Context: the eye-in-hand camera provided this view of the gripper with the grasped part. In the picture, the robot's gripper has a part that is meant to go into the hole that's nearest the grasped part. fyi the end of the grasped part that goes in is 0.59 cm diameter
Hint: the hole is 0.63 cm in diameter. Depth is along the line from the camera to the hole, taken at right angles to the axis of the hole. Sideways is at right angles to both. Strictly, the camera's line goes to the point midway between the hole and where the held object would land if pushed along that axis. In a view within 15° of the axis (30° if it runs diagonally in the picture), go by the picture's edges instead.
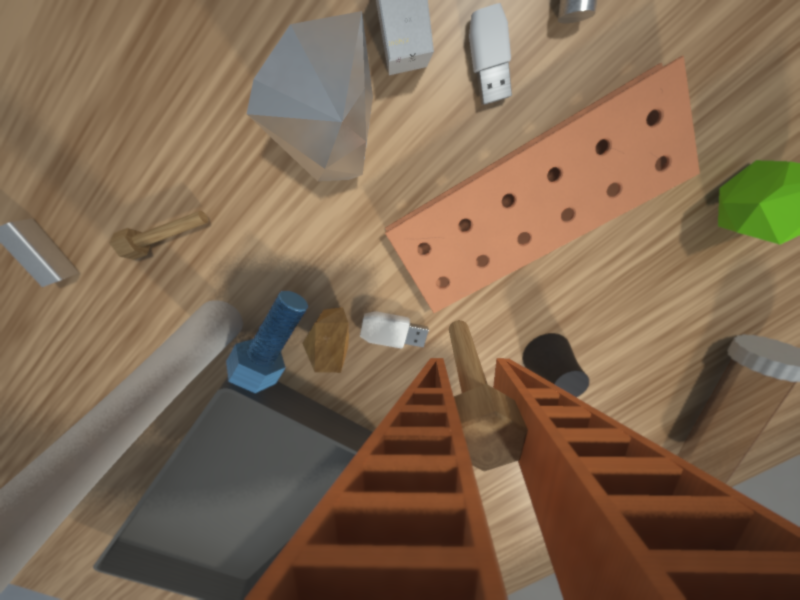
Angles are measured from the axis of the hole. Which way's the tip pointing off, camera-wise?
Away from the camera.
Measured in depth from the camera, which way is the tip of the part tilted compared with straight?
Away from the camera
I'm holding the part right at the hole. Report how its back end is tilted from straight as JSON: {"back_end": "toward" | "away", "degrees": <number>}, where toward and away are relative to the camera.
{"back_end": "toward", "degrees": 4}
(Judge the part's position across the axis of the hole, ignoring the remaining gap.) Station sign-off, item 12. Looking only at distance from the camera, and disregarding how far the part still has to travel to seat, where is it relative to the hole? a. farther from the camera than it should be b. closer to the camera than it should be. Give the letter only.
a
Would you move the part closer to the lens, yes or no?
Yes
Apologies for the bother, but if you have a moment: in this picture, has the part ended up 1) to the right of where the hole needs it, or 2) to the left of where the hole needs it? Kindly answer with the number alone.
1
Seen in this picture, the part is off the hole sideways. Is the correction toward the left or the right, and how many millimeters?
Toward the left, 1.0 mm
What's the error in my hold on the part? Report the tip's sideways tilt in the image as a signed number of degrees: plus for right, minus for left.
3°
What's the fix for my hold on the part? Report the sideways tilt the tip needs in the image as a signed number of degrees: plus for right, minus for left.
-3°
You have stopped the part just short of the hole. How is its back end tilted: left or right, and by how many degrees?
Left, 3°
